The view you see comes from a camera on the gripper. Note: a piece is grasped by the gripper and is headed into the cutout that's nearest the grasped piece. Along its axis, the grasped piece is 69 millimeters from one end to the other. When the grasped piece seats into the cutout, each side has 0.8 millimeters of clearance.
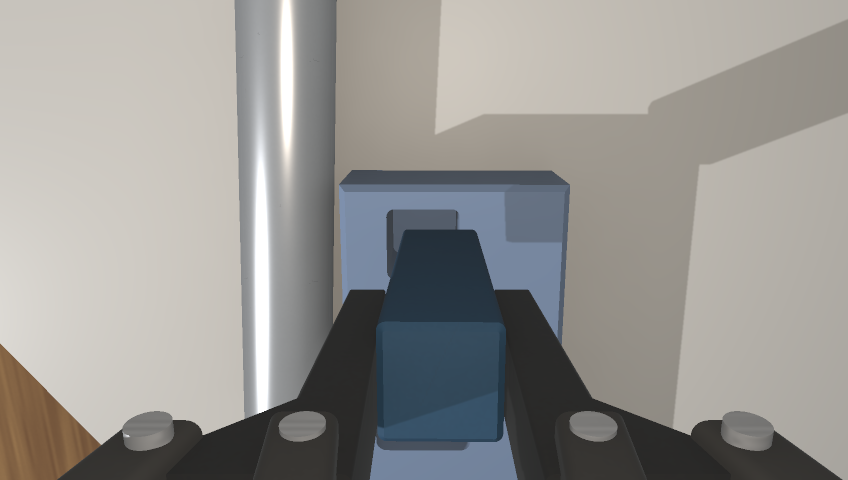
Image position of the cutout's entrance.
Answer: (423, 245)
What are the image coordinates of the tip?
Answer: (439, 264)
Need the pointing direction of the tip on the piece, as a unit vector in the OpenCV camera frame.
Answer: [0.02, -0.20, 0.98]
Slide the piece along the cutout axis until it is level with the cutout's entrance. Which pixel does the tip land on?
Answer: (439, 247)
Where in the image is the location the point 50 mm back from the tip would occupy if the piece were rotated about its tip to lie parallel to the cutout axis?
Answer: (442, 348)
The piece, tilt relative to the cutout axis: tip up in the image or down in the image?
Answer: Down
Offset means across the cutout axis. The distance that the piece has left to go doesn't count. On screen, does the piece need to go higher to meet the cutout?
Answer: Yes
